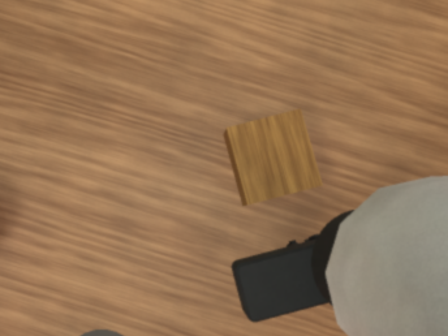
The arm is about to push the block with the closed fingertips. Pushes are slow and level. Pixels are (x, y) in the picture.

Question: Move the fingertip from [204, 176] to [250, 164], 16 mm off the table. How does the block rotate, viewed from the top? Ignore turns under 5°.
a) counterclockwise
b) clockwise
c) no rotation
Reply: c

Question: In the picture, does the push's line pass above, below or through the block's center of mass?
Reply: Through it

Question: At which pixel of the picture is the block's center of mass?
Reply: [270, 158]

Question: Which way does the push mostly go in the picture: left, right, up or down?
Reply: right
